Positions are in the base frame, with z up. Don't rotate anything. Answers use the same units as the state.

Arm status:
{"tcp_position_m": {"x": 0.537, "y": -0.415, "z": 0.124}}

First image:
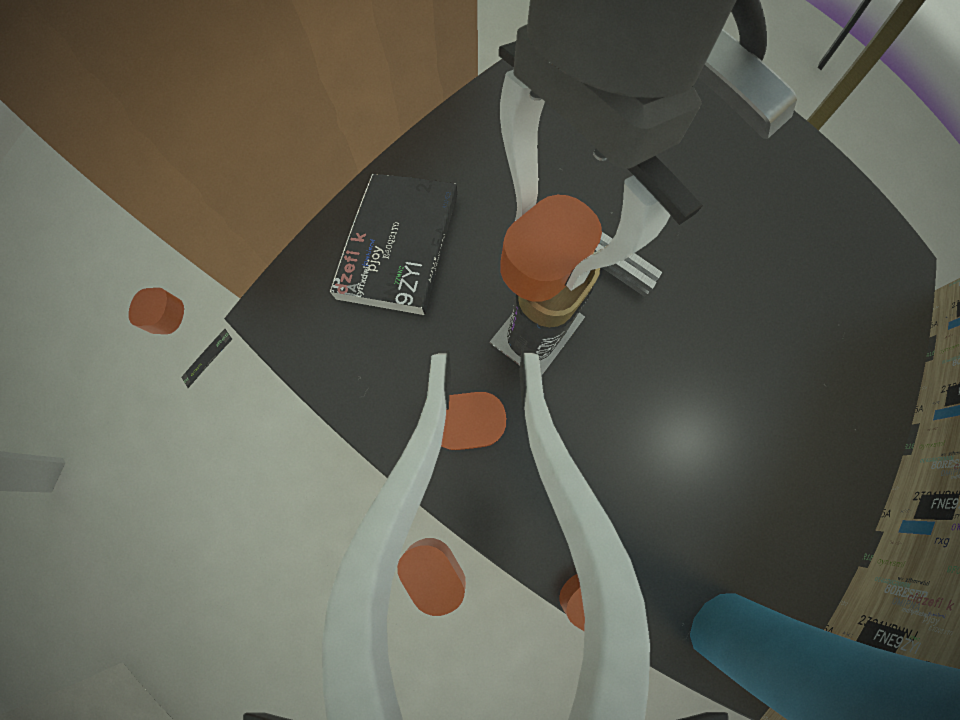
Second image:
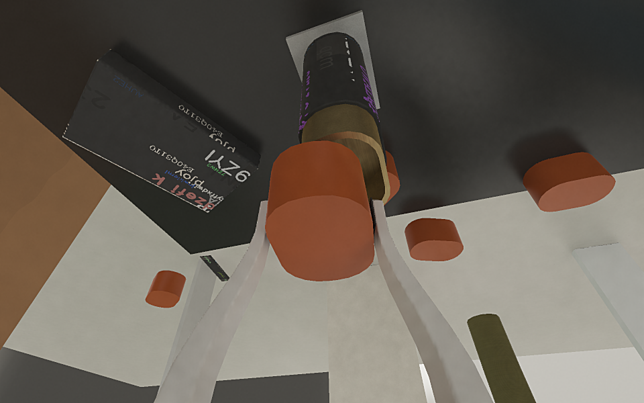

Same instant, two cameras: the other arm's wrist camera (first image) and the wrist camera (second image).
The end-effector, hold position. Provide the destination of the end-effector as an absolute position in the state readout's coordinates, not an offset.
{"x": 0.537, "y": -0.415, "z": 0.124}

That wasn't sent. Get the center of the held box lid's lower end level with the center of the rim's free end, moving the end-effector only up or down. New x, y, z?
{"x": 0.537, "y": -0.415, "z": 0.121}
